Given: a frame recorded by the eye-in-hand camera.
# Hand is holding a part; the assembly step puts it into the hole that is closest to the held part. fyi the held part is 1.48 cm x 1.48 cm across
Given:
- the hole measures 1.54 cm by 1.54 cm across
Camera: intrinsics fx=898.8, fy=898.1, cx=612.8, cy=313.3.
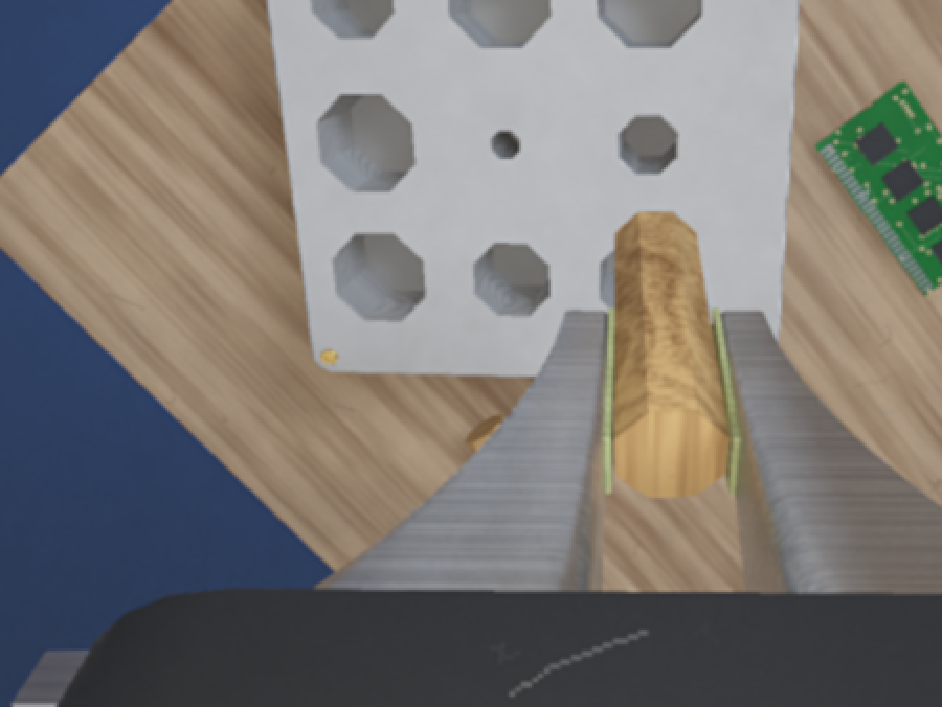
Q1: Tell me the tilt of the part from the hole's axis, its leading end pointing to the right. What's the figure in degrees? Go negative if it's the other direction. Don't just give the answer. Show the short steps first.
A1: Leading end at [655, 247]
50 mm back along its center line: [669, 428]
If it were straight, that would be at [647, 354]
The difference has a component of 23.6 px to the right
At about 7.56 px/mm, that's 23.6 / 7.56 = 3.1 mm
Its rear end leans asin(3.1 / 50) = 4° that way, so its leading end points to the left
Answer: -4
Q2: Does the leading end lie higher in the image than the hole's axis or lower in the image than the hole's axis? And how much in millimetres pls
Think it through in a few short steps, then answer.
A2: Leading end at [655, 247], hole at [648, 145]
Gap along the axis ≈ 79.3 mm
Pushed straight in, it lands at [661, 165]
Its miss has a component of 19.0 px toward the bottom of the picture
Scale that way ≈ 3.79 px/mm
Offset = 19.0 / 3.79 = 5.0 mm
Answer: lower, 5.0 mm
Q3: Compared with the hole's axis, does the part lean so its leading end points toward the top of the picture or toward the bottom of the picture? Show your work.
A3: Leading end at [655, 247]
50 mm back along its center line: [669, 428]
If it were straight, that would be at [647, 354]
The difference has a component of 78.3 px toward the bottom of the picture
At about 6.86 px/mm, that's 78.3 / 6.86 = 11.4 mm
Its rear end leans asin(11.4 / 50) = 13° that way, so its leading end points toward the top of the picture
Answer: up
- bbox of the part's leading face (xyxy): [614, 211, 696, 282]
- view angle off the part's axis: 29 deg
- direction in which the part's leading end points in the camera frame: [0.00, -0.55, 0.83]
